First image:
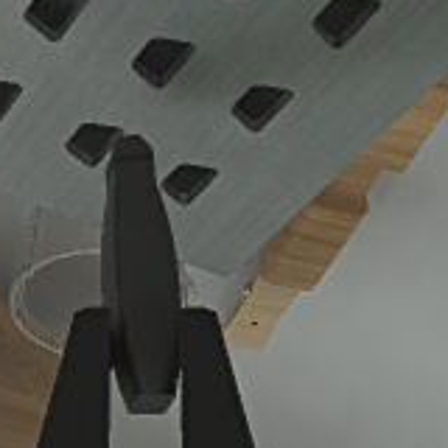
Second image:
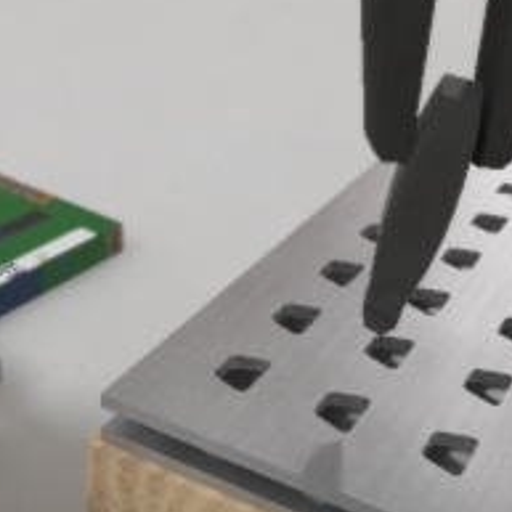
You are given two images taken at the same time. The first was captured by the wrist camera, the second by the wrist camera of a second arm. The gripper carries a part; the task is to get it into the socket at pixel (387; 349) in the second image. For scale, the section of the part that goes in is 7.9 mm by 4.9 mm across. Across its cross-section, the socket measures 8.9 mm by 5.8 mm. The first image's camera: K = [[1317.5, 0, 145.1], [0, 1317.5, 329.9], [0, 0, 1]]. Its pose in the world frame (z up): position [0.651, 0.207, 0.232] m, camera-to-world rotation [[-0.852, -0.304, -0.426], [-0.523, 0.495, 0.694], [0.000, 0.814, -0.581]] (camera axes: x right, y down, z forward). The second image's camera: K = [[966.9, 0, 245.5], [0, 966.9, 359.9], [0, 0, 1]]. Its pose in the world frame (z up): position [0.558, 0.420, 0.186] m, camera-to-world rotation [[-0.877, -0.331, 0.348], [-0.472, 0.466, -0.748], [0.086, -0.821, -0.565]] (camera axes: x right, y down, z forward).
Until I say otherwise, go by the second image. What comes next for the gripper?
Tilt the part's back end 7.7° to the left and 8.1° further from the camera, pivoting on its tip. Turn it 18.2° clockwise, as seen from its back end. Shift the part 0.25 cm to the right and 0.71 cm further from the camera. Then push it straight in.

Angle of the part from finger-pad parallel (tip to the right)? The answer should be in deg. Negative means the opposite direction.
-5.2
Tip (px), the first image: (125,143)
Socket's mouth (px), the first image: (160,60)
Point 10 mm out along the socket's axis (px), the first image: (160,117)
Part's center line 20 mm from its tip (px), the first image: (139,284)
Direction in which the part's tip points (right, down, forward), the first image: [-0.09, -0.90, 0.43]
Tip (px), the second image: (374,322)
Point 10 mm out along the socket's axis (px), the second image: (399,290)
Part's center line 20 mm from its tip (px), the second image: (419,202)
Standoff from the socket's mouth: 0.83 cm
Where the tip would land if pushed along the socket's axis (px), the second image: (365,372)
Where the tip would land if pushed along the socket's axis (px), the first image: (125,96)
